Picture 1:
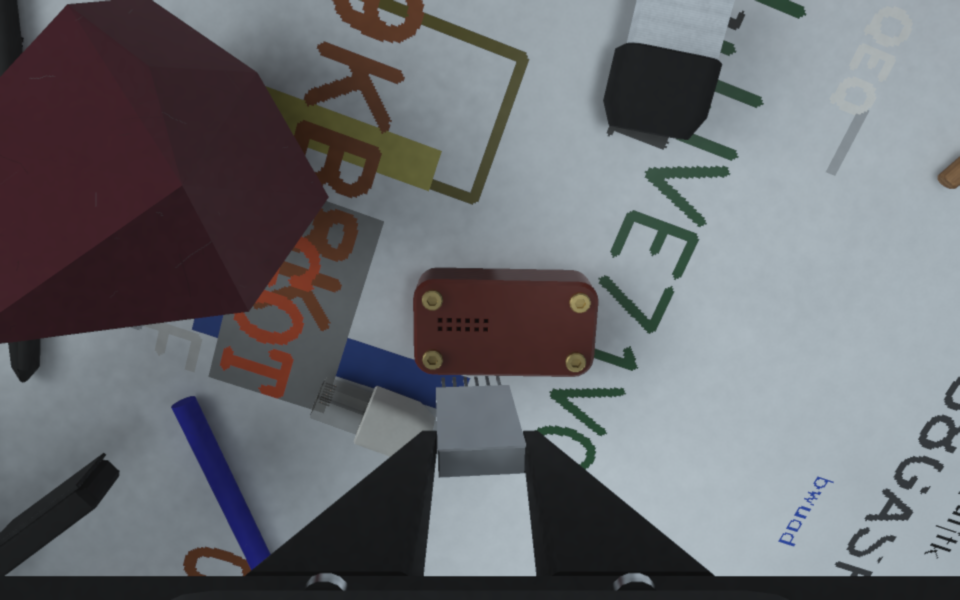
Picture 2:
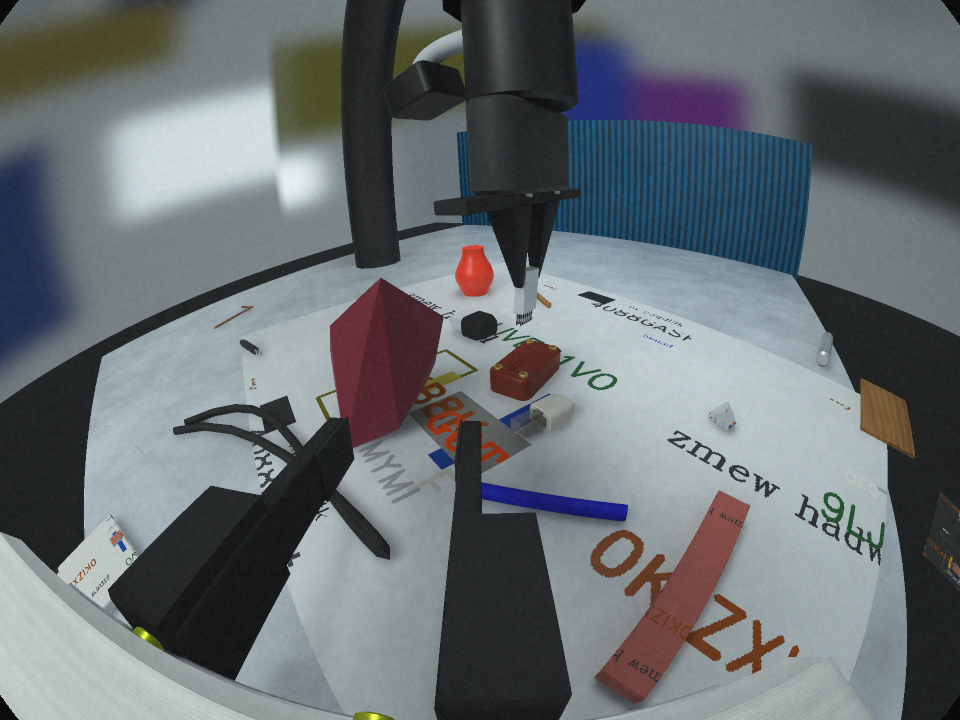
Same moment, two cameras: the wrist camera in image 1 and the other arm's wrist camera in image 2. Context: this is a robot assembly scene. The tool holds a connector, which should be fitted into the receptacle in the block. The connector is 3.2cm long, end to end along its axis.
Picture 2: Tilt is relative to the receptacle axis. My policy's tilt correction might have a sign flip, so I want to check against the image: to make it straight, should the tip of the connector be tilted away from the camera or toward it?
The tip should be tilted away from the camera.
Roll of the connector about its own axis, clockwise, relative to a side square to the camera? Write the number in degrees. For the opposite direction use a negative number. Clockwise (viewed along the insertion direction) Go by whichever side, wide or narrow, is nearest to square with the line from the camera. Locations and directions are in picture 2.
26
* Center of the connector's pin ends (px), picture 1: (470, 382)
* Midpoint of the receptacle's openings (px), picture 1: (463, 325)
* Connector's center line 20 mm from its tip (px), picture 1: (477, 428)
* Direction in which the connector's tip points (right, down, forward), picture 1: [-0.08, -0.33, 0.94]
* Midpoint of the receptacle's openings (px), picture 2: (515, 365)
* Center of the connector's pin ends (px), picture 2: (524, 322)
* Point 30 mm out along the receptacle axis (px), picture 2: (515, 320)
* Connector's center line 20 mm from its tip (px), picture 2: (526, 289)
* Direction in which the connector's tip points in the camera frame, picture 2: [-0.03, 0.90, 0.44]
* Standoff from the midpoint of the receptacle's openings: 29 mm
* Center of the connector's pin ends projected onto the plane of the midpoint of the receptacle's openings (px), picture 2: (523, 365)
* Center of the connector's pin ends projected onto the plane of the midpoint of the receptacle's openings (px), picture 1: (472, 339)
